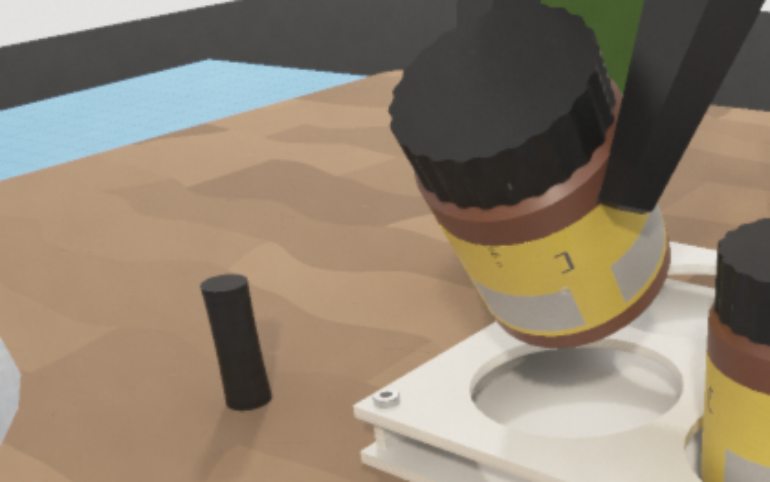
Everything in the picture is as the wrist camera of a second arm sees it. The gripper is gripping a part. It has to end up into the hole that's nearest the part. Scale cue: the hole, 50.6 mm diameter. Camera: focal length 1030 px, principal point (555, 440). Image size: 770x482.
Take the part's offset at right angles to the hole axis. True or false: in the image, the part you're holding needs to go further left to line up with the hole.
True
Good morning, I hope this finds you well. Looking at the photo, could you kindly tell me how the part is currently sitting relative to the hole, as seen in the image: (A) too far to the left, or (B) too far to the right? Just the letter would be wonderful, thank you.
B
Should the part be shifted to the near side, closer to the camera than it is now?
Yes
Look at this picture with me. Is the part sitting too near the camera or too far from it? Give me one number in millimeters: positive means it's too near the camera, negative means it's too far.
-3 mm
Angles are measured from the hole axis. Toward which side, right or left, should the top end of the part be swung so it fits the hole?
right
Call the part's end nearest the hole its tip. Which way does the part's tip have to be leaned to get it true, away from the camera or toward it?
Toward
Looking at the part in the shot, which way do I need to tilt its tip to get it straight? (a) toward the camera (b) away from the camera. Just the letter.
a
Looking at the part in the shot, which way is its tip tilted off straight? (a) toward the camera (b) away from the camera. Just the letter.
b
